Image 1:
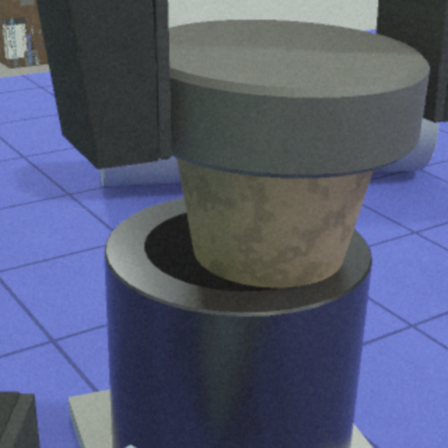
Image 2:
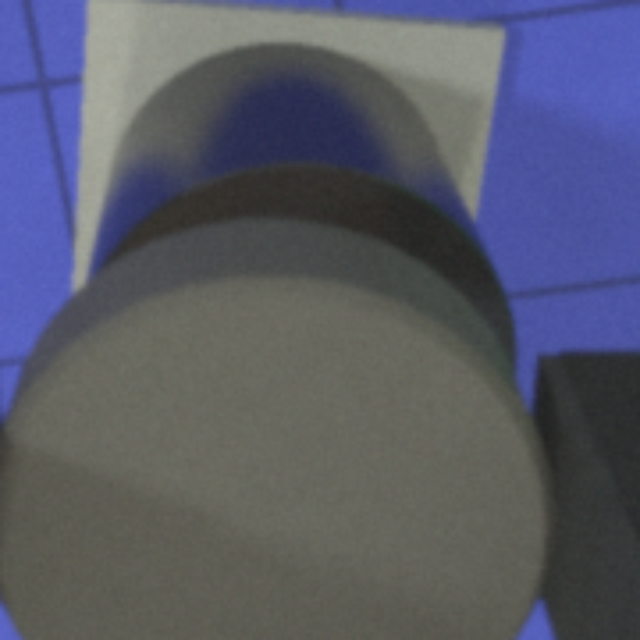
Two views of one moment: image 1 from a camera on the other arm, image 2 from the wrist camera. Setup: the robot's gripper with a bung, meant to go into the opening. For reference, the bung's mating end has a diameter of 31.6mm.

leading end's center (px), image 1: (268, 251)
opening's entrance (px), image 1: (238, 245)
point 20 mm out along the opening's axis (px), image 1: (242, 134)
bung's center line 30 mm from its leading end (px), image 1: (280, 76)
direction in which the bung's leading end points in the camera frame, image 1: [-0.04, 0.89, 0.45]
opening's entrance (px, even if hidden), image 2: (294, 372)
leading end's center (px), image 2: (261, 334)
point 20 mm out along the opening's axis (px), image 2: (306, 485)
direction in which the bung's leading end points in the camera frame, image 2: [0.01, -0.33, 0.94]
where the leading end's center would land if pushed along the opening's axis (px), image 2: (261, 332)
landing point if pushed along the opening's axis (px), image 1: (268, 253)

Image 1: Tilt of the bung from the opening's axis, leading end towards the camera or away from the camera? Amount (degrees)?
towards, 0.4°

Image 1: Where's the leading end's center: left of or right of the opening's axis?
right

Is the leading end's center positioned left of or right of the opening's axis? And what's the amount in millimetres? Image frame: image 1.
right, 5.2 mm

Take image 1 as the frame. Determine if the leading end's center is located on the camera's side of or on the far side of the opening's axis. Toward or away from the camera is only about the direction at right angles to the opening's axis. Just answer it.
camera's side

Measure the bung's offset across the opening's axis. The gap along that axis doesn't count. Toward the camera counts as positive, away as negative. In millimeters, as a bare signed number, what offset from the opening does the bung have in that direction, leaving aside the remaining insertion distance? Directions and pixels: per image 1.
2.5
